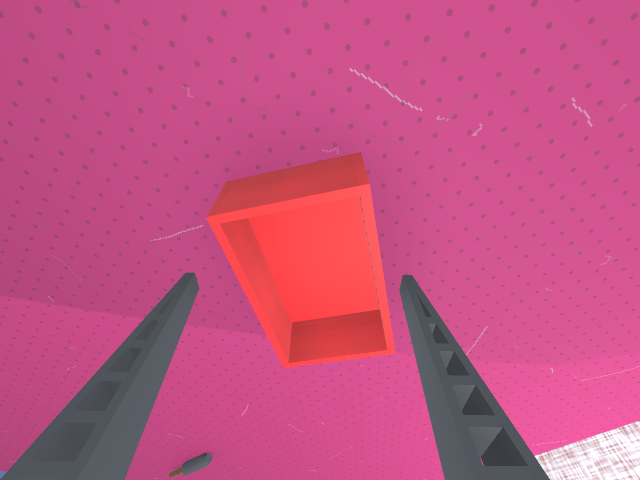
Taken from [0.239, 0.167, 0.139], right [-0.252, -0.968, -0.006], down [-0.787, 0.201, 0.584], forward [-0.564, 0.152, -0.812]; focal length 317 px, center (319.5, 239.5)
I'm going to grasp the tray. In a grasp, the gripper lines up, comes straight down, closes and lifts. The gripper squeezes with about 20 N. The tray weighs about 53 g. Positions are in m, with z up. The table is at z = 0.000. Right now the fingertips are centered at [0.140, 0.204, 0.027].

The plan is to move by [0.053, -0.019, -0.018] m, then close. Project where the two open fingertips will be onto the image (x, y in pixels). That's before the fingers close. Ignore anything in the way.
[193, 154] and [424, 157]

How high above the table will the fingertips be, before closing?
0.009 m

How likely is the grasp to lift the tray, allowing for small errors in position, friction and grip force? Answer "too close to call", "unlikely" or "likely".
unlikely

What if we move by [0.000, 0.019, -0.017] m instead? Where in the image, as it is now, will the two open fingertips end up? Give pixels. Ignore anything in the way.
[175, 265] and [359, 266]

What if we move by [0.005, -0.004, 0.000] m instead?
[199, 272] and [408, 274]

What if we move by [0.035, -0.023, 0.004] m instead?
[205, 214] and [453, 216]

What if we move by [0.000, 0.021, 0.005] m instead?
[153, 295] and [358, 297]

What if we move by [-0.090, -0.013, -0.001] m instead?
[281, 376] and [435, 378]

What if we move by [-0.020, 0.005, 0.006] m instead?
[202, 318] and [397, 320]
